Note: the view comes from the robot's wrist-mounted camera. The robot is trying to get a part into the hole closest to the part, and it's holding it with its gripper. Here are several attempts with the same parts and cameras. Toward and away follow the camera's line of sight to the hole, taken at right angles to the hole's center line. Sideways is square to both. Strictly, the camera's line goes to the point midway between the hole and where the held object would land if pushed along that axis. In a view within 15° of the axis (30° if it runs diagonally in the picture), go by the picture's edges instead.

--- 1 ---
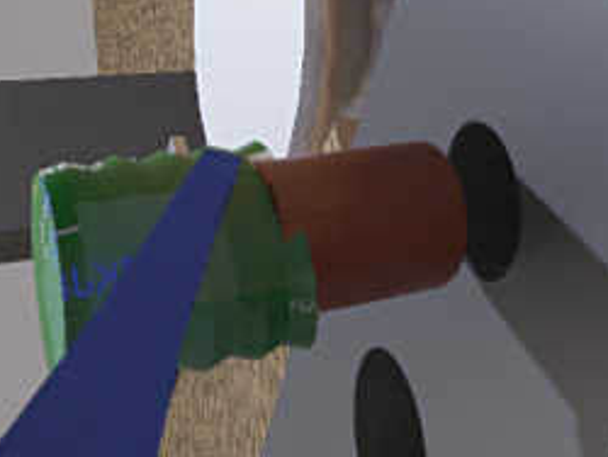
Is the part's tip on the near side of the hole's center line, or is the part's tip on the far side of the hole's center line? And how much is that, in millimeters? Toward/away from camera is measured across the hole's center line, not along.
far side, 2 mm
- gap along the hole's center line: 8 mm

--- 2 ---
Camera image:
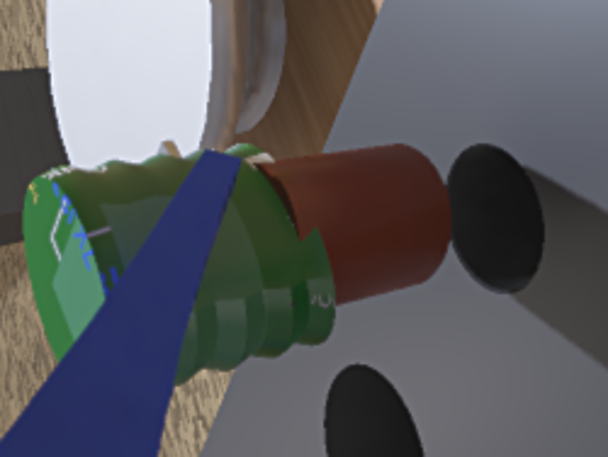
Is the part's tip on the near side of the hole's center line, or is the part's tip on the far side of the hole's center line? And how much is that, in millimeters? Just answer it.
far side, 4 mm
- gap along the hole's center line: 14 mm

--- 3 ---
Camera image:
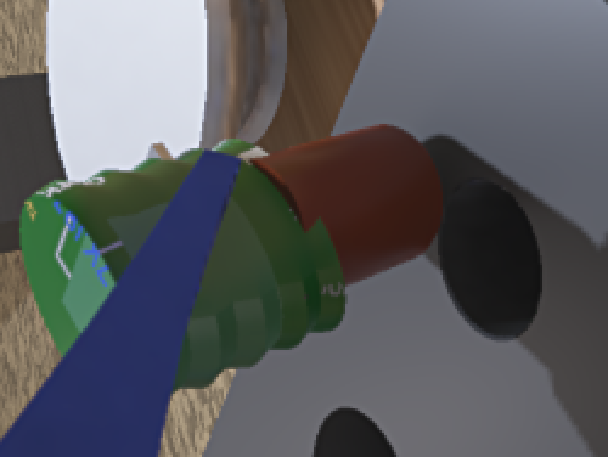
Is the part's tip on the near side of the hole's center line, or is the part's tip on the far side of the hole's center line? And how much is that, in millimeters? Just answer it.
far side, 13 mm
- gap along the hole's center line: 6 mm

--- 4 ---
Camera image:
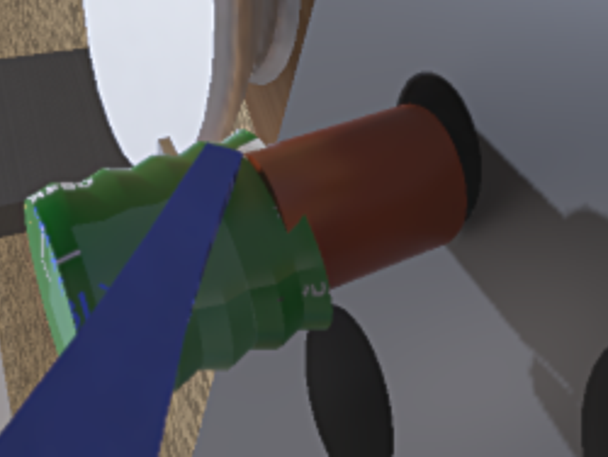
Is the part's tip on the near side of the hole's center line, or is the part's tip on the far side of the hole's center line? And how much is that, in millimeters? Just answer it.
0 mm
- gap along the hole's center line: 2 mm

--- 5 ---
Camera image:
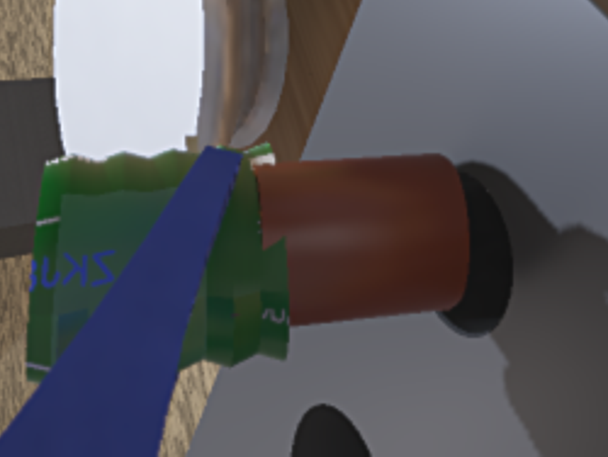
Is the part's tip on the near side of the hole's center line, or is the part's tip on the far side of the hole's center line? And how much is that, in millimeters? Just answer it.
near side, 4 mm
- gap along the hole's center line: 5 mm

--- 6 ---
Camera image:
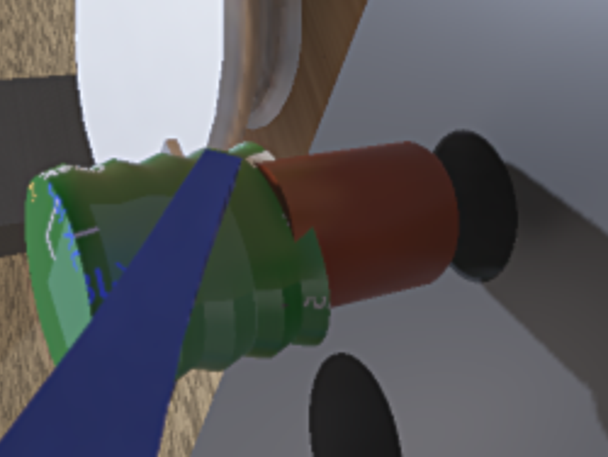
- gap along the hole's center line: 10 mm

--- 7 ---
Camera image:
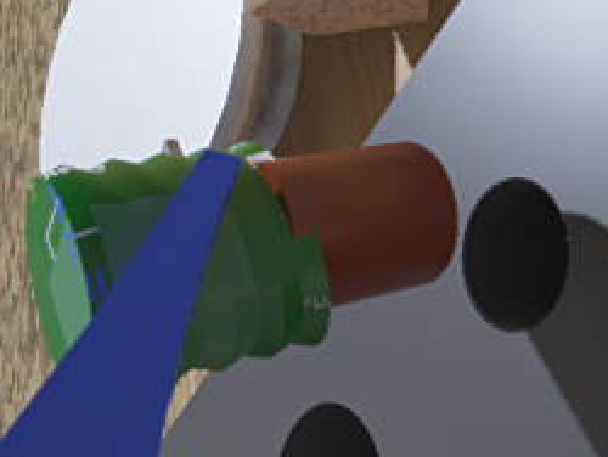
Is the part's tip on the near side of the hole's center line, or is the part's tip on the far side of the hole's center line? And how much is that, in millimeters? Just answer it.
far side, 4 mm
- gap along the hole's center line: 19 mm
